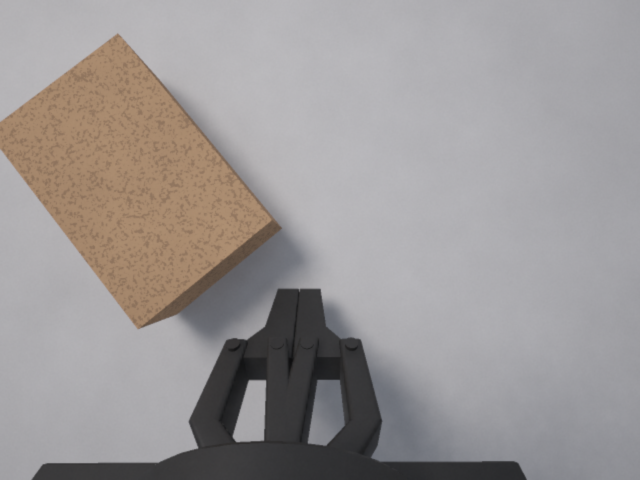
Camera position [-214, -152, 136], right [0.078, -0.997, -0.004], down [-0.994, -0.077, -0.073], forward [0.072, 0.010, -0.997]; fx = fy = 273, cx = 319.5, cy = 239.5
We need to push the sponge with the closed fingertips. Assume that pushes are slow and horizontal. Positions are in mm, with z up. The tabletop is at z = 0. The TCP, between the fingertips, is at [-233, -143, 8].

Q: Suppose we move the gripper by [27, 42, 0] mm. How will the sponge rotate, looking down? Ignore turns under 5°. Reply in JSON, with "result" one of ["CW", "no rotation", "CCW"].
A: {"result": "no rotation"}

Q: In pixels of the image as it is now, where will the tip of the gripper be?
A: [214, 234]

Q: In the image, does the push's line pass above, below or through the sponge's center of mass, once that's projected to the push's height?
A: Through it

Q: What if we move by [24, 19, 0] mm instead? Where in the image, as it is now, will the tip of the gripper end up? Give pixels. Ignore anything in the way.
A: [262, 244]

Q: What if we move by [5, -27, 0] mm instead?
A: [359, 292]

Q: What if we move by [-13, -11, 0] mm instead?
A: [320, 329]

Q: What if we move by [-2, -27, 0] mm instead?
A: [357, 308]
